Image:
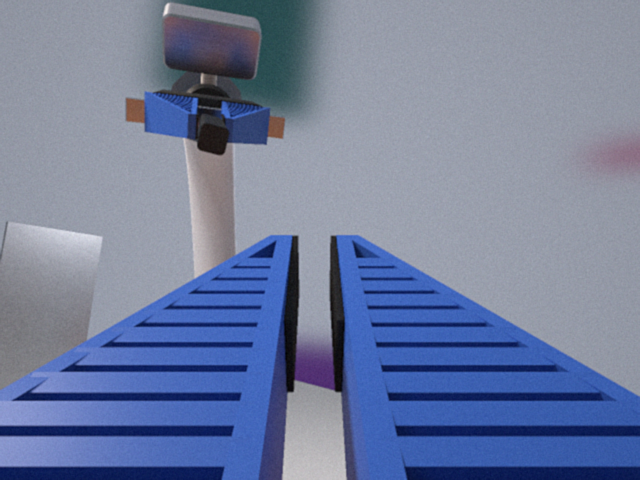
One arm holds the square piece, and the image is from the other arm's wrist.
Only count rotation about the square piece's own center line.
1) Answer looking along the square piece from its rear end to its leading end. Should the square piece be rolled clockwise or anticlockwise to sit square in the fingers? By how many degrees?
Clockwise, 9 degrees
